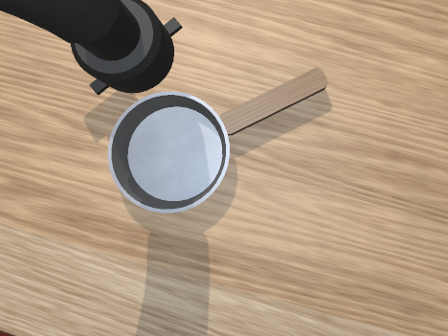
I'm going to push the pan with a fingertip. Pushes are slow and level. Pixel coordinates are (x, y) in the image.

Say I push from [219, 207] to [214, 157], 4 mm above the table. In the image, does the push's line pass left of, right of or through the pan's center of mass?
Right of it

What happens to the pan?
It slides, and turns counterclockwise by about 15° (seen from above).
